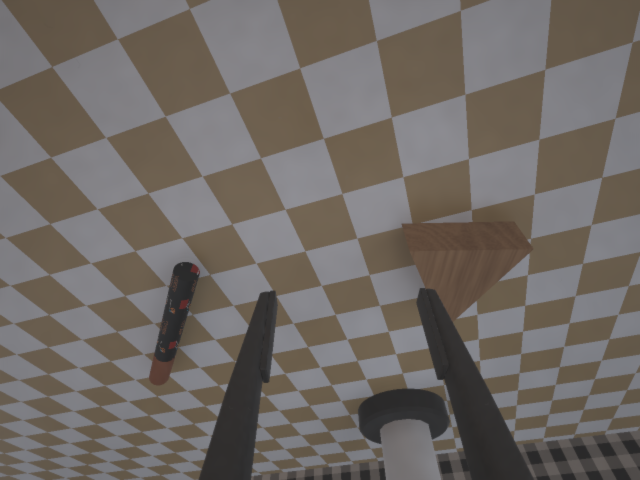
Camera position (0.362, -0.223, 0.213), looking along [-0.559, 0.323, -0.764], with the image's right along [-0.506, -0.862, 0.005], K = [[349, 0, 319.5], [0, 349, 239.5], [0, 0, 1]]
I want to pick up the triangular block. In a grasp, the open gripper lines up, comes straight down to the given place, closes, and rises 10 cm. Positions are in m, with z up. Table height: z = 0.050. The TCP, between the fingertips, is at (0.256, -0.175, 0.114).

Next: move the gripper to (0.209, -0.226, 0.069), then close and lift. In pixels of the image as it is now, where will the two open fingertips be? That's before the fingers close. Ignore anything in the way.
(407, 252) and (516, 250)

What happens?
A finger hits the triangular block on the way in.

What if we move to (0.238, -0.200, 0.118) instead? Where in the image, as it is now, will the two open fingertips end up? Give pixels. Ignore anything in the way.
(348, 307) and (490, 305)

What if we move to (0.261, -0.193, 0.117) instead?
(306, 280) and (458, 278)

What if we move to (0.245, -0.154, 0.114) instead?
(253, 324) and (383, 322)
